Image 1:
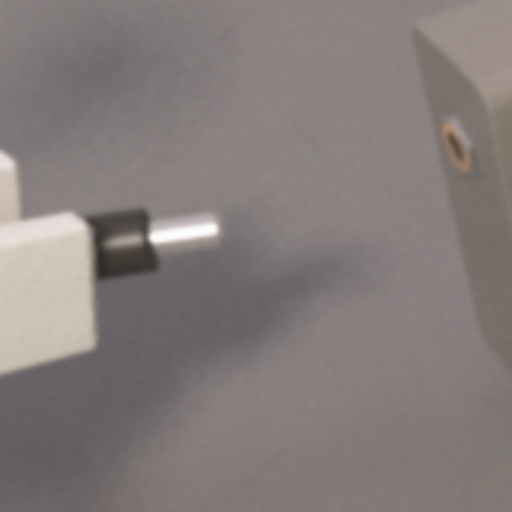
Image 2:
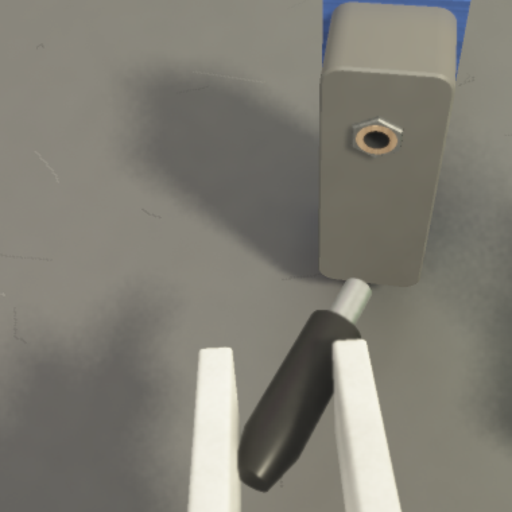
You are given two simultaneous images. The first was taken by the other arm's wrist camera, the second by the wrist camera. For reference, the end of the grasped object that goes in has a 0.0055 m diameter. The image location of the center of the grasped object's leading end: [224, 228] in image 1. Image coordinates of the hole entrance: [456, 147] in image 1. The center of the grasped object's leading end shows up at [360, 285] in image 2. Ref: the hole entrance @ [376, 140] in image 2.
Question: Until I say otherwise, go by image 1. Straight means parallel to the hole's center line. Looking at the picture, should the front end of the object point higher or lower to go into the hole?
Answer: higher

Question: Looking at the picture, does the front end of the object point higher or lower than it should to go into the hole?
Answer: lower

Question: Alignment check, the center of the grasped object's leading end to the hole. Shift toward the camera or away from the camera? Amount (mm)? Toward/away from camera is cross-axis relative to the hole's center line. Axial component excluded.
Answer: Away, 1.4 mm

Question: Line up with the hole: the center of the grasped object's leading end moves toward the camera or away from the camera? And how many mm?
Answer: Away, 1.4 mm

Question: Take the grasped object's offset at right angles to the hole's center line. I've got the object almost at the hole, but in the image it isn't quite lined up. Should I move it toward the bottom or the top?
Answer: bottom

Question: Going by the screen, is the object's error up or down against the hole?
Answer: The error is up on the screen.

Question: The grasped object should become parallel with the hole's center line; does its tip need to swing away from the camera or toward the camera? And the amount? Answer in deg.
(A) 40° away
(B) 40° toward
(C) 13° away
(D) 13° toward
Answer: C

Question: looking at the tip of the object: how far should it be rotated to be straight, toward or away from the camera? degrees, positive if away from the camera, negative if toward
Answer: +13°
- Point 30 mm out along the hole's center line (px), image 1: [291, 214]
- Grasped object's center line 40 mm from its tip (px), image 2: [258, 464]
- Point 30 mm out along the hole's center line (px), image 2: [364, 248]
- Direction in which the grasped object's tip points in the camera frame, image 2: [0.49, -0.65, 0.58]
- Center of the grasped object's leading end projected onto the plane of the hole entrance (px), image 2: [376, 132]
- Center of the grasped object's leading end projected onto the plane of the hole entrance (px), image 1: [453, 136]

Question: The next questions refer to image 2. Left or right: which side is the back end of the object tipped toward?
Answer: Left

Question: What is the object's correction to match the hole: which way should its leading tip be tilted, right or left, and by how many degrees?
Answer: Left, 19 degrees
